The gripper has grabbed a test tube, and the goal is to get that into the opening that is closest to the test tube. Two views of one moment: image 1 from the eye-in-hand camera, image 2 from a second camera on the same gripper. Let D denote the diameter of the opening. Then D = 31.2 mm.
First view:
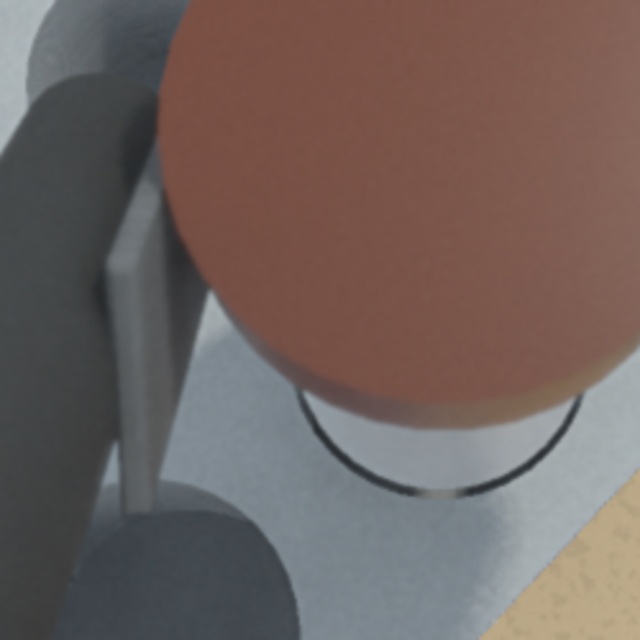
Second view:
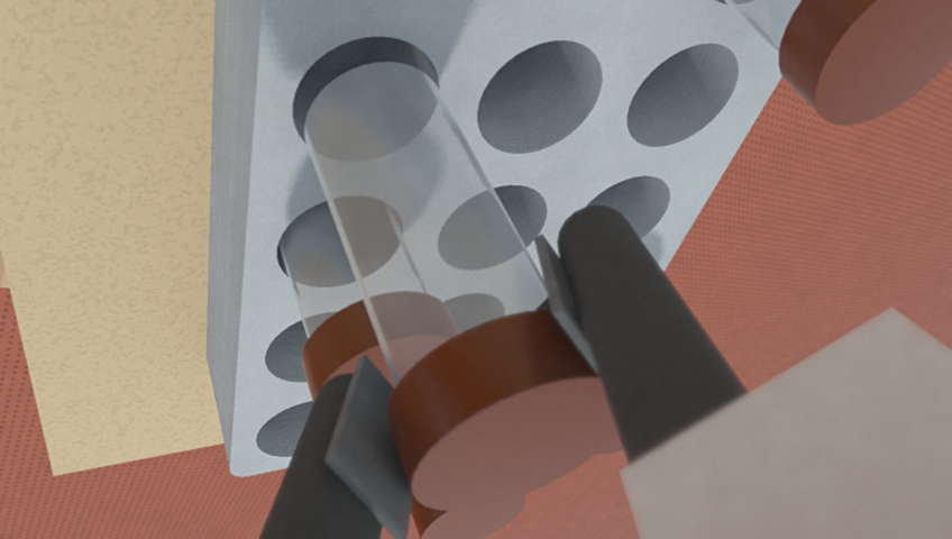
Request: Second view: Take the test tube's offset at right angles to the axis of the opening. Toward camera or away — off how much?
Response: 1.1 mm toward the camera.

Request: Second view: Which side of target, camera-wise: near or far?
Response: Near.
